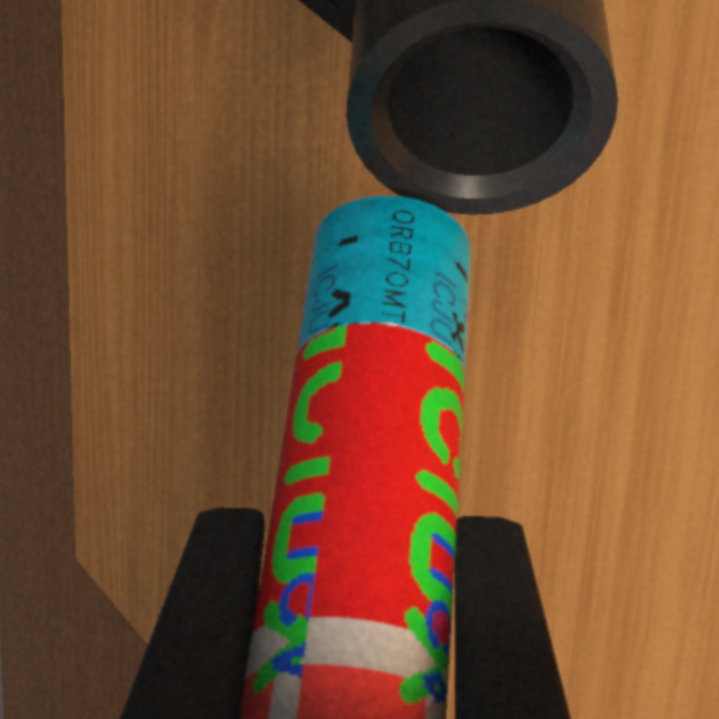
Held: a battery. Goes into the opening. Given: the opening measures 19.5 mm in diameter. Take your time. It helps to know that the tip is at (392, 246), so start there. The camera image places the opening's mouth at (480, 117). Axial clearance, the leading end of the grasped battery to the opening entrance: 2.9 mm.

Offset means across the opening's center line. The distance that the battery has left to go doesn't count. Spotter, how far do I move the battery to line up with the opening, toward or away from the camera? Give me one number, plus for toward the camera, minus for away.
+16 mm
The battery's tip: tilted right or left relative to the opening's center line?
Right
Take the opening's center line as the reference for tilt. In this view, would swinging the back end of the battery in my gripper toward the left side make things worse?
Yes
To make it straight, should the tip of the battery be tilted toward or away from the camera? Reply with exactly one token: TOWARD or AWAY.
AWAY
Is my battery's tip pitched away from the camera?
No.
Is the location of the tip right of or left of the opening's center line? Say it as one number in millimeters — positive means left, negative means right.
10
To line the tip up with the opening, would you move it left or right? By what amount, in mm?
Right, 10 mm
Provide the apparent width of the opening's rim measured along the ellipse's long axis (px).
187 px
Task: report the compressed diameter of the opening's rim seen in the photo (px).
147 px
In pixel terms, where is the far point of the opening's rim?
(476, 186)
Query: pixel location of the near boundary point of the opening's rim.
(484, 37)
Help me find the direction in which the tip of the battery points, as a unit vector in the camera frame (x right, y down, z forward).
[0.10, -0.85, 0.52]
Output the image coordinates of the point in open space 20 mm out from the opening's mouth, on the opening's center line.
(484, 257)
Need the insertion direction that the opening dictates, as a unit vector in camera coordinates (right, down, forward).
[0.05, -0.81, 0.59]
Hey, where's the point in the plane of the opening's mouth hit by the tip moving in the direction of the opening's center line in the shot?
(393, 229)
